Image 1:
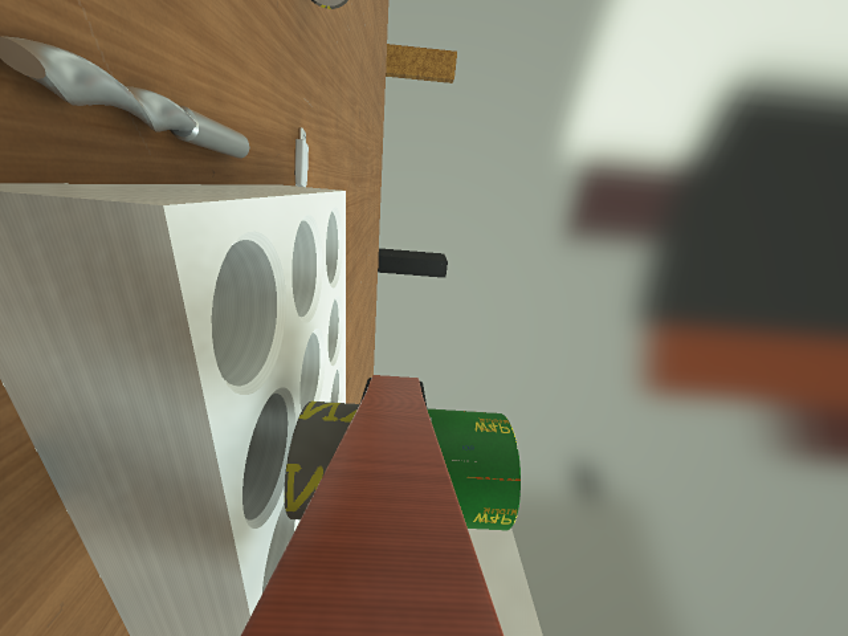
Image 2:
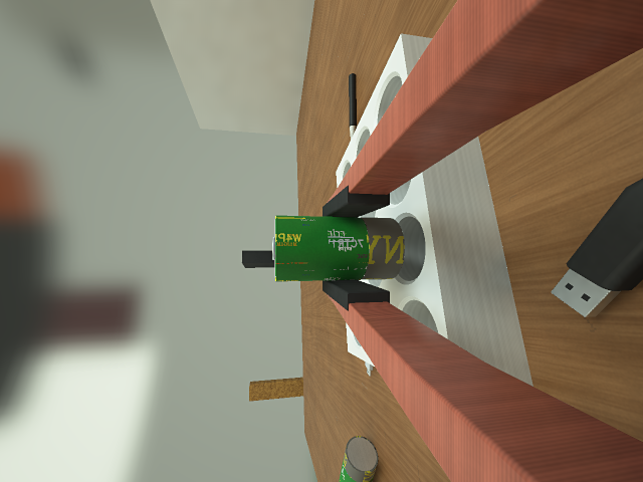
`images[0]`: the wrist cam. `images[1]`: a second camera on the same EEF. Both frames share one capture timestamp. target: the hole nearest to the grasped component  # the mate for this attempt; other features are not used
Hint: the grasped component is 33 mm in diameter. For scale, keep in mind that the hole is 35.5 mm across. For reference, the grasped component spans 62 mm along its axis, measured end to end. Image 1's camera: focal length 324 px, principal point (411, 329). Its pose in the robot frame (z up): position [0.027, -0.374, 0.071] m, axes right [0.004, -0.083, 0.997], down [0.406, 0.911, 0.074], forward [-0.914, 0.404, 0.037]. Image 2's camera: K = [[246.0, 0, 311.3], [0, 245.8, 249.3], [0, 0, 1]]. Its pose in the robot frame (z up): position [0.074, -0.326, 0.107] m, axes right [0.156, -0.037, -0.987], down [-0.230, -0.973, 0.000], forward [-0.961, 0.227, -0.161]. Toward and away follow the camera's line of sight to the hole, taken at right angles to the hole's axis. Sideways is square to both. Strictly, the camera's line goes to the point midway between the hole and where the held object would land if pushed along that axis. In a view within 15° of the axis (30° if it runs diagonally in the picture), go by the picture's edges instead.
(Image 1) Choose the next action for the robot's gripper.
It's lined up and straight, so push it straight in.
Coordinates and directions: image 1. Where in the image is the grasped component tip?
(302, 456)
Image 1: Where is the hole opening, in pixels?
(274, 453)
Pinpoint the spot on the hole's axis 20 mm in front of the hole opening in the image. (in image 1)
(340, 456)
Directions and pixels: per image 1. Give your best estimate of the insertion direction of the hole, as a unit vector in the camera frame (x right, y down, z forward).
[-1.00, -0.07, -0.04]
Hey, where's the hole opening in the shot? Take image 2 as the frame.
(403, 248)
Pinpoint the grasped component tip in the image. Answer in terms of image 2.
(389, 248)
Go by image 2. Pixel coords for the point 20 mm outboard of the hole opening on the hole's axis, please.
(369, 248)
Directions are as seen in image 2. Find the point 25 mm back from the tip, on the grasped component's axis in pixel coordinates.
(344, 248)
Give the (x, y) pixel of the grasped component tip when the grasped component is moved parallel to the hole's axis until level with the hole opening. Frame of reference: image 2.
(404, 248)
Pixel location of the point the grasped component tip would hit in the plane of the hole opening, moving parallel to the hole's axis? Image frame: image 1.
(272, 454)
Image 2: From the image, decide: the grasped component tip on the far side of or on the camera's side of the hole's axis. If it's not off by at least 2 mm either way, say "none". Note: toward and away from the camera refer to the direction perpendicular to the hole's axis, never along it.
none
